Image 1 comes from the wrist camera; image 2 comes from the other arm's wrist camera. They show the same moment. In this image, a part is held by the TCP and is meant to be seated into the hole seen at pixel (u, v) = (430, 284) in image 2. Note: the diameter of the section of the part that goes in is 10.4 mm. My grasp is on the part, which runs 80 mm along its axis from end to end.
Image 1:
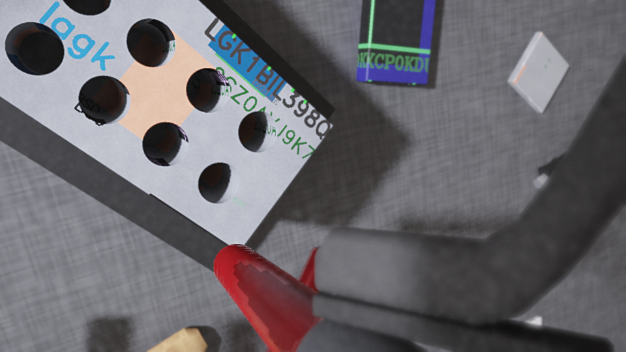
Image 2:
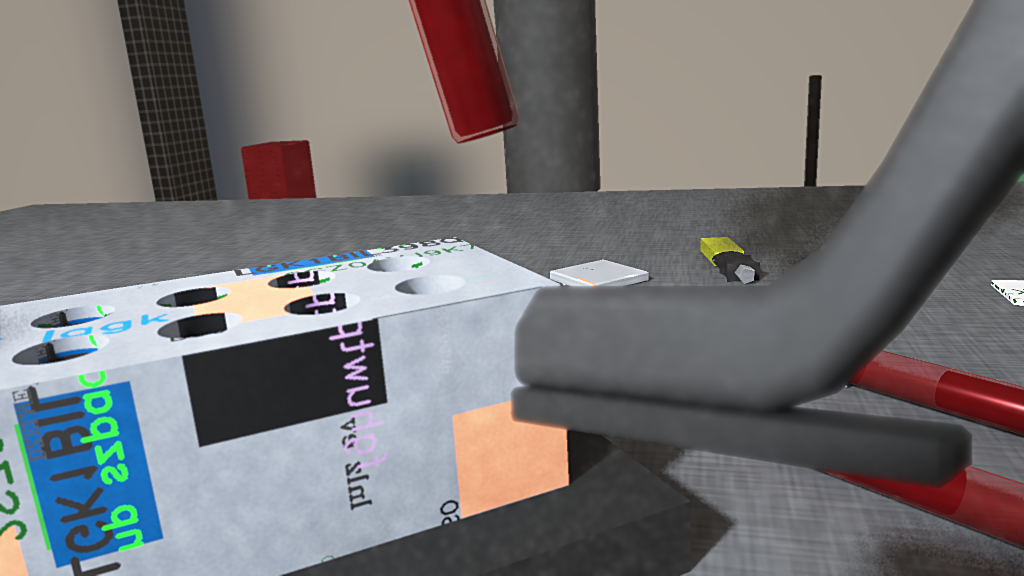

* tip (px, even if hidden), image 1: (235, 264)
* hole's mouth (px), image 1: (219, 183)
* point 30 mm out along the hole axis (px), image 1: (254, 210)
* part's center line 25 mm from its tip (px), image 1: (259, 287)
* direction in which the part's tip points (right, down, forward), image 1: [-0.33, 0.00, 0.94]
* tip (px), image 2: (487, 133)
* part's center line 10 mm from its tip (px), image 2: (467, 66)
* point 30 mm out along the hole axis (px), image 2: (413, 101)
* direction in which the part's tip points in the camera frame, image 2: [0.29, 0.92, 0.27]
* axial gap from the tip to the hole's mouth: 25 mm
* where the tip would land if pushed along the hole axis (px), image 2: (498, 295)
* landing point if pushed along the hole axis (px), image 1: (209, 233)
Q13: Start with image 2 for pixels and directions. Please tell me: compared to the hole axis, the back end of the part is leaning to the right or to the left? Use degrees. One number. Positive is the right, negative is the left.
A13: -13
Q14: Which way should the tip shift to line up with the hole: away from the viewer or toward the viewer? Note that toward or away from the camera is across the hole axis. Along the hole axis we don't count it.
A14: away
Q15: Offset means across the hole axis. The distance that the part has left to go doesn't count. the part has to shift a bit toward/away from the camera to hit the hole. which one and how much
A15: away, 10 mm
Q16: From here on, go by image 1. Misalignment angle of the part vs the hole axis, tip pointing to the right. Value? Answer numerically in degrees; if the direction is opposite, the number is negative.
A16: +6
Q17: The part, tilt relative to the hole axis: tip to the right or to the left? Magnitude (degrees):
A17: right, 6 degrees
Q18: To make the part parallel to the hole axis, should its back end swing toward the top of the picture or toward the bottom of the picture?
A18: down
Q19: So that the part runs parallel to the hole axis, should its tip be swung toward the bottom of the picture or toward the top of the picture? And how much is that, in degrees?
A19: up, 12 degrees
